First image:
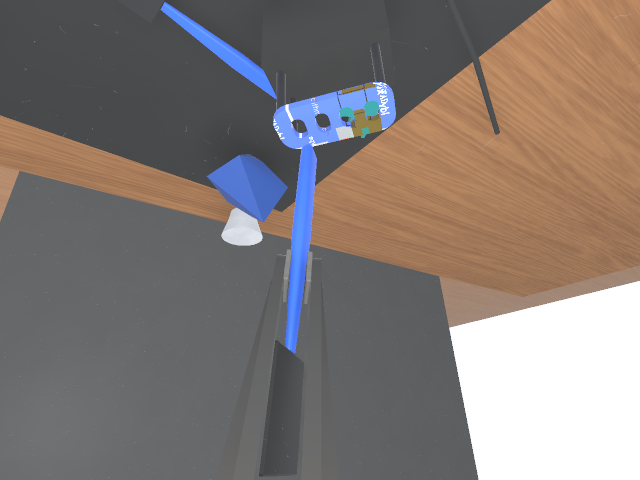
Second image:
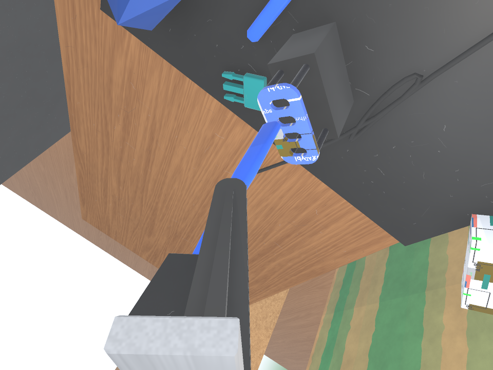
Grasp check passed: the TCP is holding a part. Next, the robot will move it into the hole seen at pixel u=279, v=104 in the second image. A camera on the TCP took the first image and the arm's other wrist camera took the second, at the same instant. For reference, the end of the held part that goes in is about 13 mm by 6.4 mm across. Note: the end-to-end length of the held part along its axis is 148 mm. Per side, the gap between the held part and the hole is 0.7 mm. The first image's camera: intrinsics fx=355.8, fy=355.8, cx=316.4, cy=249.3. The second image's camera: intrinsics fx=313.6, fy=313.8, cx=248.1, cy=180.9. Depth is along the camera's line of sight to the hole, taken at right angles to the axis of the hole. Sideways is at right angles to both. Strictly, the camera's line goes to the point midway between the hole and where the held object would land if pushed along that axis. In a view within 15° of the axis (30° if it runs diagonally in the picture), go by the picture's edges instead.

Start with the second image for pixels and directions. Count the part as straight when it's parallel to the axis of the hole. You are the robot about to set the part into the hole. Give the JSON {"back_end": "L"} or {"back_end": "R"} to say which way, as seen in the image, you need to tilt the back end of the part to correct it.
{"back_end": "L"}
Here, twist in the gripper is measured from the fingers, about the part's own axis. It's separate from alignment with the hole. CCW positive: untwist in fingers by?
-21.2°
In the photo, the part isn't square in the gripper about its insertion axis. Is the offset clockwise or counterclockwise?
Counterclockwise
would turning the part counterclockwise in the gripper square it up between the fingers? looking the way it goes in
no
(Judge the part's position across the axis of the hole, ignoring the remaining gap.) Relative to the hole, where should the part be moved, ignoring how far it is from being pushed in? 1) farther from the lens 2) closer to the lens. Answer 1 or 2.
2
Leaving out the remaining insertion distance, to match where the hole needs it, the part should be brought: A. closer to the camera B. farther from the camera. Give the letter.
A
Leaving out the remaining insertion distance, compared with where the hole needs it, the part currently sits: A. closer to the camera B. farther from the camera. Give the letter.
B
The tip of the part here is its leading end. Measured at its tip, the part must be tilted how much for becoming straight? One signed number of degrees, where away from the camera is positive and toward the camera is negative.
-8.0°
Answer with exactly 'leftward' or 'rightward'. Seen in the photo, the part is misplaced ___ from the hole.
rightward
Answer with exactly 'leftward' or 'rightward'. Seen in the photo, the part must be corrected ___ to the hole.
leftward
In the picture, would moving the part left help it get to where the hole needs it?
Yes
